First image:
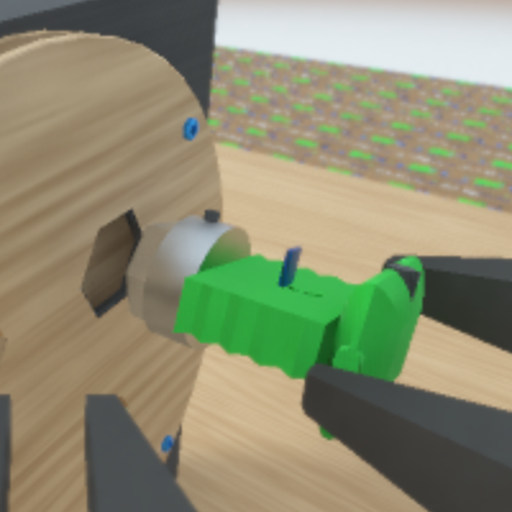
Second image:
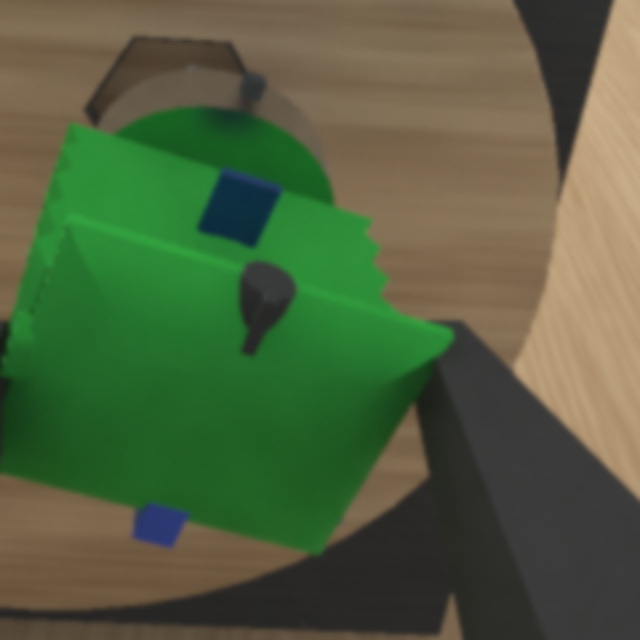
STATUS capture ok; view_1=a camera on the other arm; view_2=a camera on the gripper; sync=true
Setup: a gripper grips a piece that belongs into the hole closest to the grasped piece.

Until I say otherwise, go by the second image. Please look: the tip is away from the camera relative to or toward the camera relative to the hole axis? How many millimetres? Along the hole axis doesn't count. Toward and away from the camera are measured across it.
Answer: 0 mm
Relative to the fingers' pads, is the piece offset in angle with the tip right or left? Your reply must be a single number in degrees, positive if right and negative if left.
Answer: 0
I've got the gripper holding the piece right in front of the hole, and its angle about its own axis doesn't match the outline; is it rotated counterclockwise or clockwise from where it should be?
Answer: It's rotated 16° clockwise from where it should be.
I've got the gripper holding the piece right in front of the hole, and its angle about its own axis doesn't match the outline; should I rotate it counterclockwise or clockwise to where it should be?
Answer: Rotate it 16° counterclockwise.
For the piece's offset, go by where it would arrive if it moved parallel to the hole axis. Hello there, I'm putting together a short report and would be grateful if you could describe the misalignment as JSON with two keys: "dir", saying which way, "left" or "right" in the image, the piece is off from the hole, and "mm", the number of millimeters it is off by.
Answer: {"dir": "right", "mm": 5}
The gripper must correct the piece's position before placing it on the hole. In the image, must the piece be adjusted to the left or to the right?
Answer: To the left
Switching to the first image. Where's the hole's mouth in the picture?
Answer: (114, 263)
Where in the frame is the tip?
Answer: (151, 266)
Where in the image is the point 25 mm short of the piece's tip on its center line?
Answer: (250, 299)
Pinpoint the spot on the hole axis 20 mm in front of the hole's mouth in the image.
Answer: (189, 289)
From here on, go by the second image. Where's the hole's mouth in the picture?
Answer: (178, 115)
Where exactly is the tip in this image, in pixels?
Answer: (209, 142)
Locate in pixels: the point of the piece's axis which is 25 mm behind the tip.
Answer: (208, 243)
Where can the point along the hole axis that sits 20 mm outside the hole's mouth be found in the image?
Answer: (173, 185)
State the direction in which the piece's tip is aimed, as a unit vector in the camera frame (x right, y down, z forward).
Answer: [0.00, -0.47, 0.88]
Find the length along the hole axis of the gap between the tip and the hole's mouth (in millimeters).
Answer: 7 mm
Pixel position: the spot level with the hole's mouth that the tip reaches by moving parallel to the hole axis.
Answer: (209, 118)
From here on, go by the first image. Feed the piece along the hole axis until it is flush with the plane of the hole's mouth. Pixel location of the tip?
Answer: (125, 257)
